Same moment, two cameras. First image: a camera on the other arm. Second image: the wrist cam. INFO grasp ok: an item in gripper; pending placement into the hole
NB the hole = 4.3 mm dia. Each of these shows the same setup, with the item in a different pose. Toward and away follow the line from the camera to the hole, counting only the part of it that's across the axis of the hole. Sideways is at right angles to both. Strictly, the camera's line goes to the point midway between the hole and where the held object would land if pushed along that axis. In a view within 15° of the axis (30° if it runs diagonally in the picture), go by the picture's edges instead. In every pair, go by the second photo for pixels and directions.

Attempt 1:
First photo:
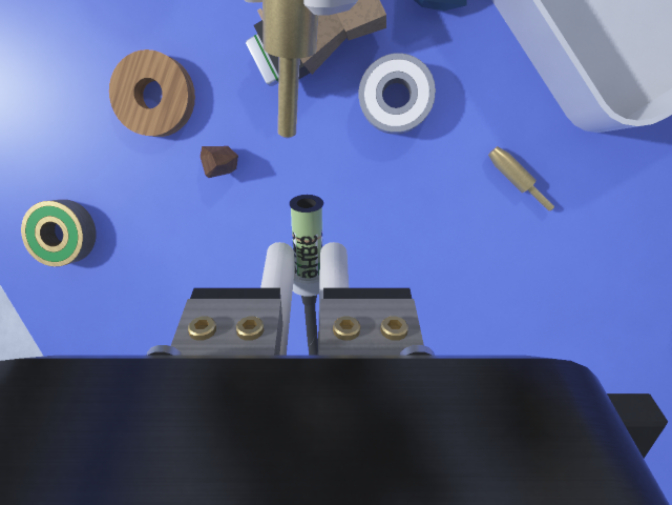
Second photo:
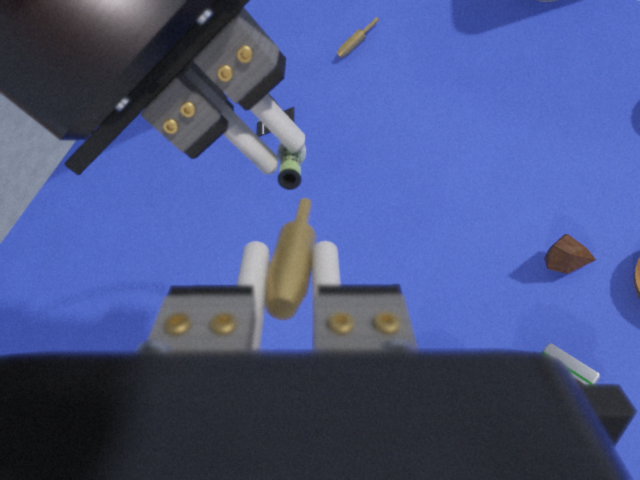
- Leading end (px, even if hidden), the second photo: [305, 202]
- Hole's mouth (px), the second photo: [289, 179]

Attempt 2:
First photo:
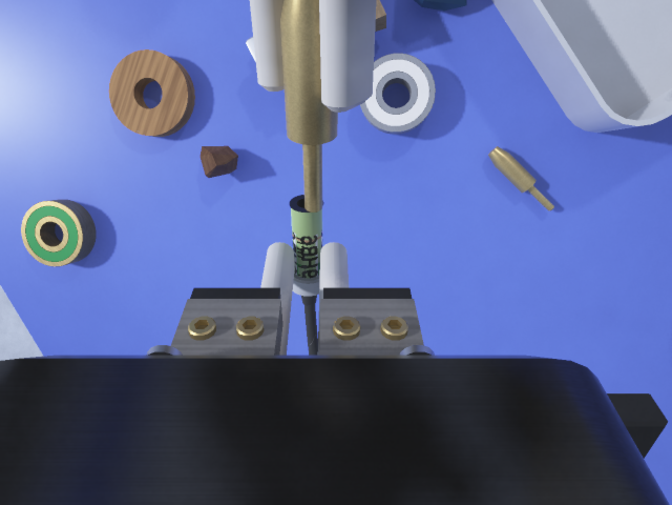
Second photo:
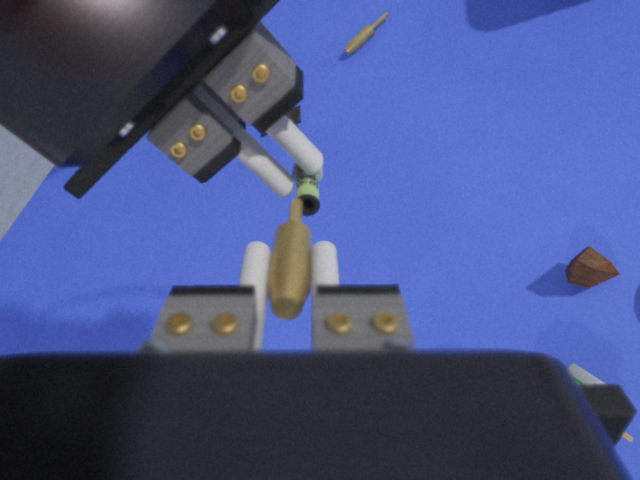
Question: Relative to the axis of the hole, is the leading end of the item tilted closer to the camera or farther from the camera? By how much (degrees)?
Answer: 1.6° farther
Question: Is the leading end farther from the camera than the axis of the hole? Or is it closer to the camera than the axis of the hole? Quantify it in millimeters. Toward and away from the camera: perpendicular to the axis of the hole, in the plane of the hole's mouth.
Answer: 0.9 mm closer
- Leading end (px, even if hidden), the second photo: [296, 202]
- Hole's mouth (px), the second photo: [307, 205]

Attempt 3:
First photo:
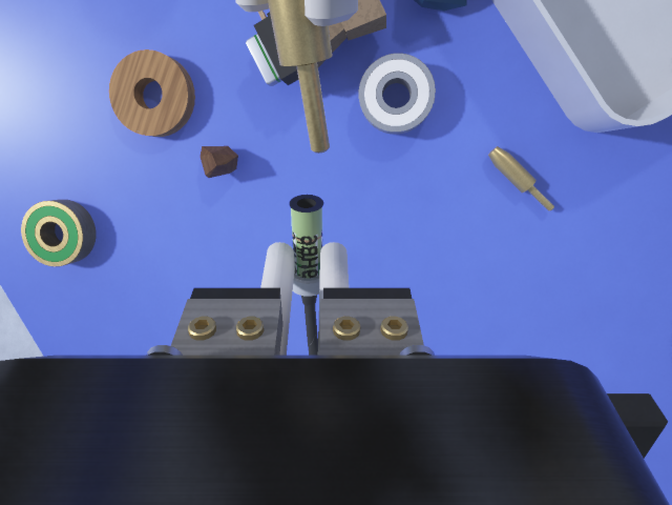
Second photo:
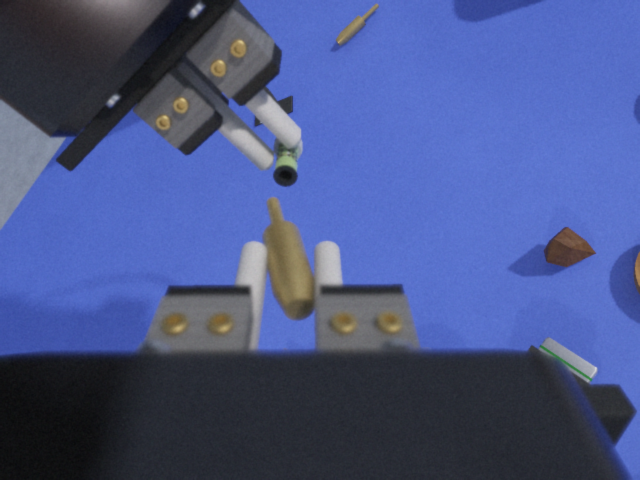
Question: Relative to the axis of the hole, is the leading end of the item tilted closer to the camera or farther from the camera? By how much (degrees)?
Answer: 2.1° farther
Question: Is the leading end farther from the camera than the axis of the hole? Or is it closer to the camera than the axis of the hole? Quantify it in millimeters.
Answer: 1.8 mm farther
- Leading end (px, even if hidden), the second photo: [272, 201]
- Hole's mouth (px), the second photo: [285, 176]

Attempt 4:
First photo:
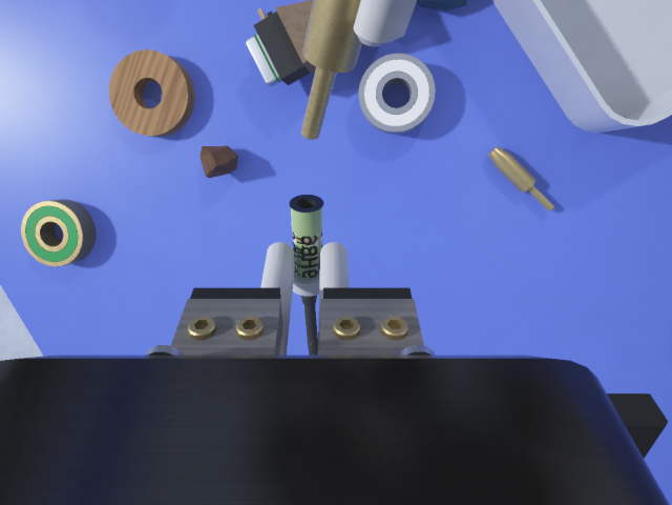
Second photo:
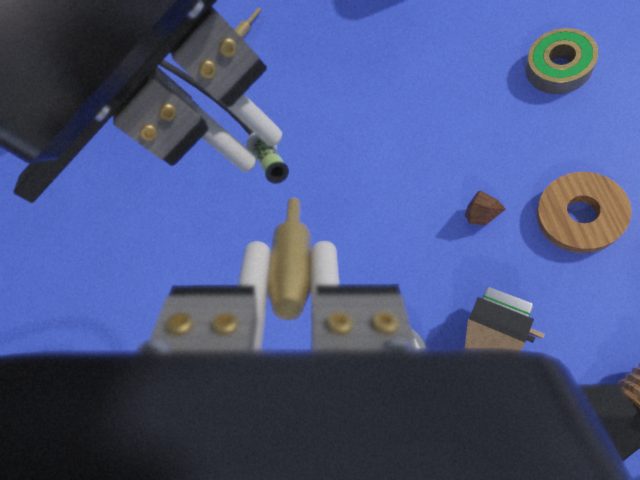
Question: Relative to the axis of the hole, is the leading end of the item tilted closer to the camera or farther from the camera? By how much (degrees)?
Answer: 8.8° farther
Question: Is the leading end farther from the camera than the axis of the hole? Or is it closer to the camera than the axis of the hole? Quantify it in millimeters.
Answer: 2.9 mm farther
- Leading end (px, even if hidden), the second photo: [293, 202]
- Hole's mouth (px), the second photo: [277, 172]

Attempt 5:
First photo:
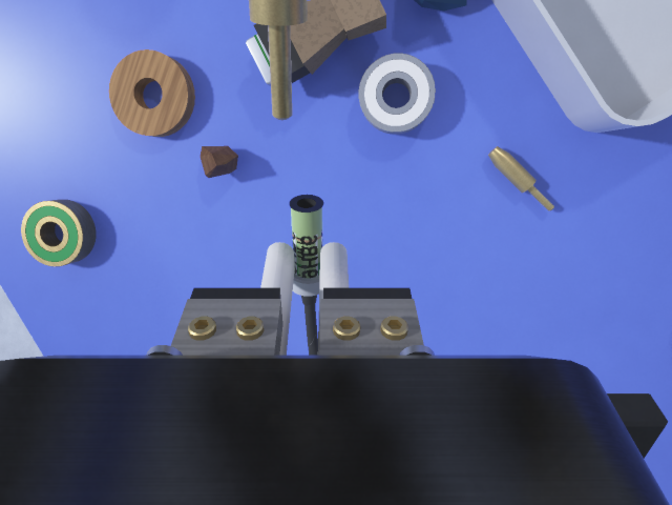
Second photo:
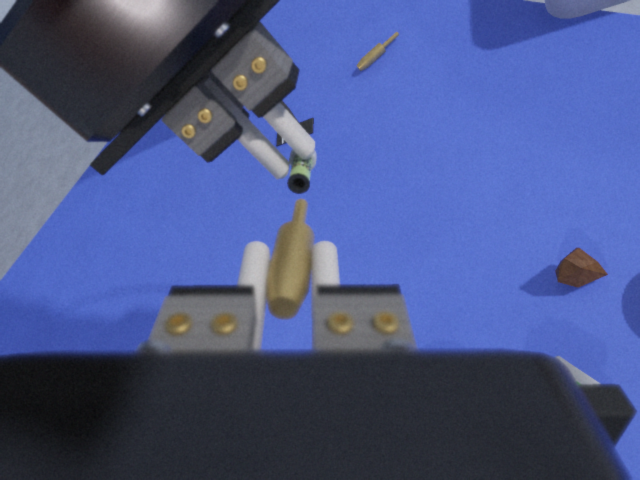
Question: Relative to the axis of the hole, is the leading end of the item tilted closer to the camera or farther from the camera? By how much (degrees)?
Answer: 0.7° closer
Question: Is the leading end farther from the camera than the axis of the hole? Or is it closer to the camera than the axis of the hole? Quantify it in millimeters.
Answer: 3.9 mm closer
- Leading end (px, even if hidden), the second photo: [301, 203]
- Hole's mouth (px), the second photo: [298, 183]

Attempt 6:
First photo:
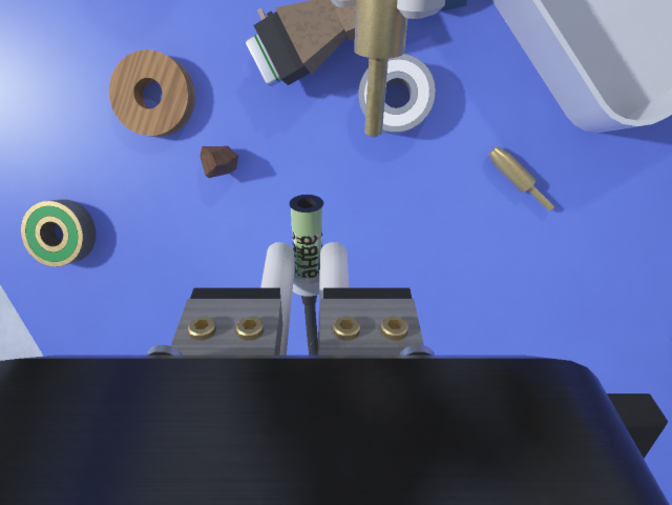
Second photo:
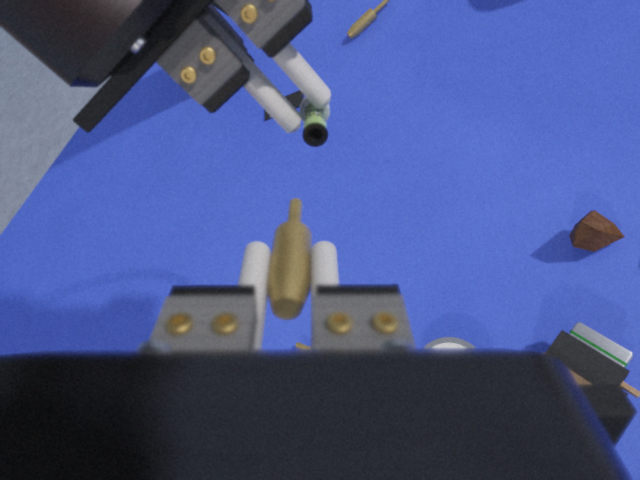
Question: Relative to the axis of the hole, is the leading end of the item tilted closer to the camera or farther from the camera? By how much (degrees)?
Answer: 0.4° farther
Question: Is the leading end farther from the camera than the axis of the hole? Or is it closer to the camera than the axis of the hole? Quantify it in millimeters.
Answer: 16.3 mm farther
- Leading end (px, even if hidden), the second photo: [295, 202]
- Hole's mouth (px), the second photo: [315, 134]
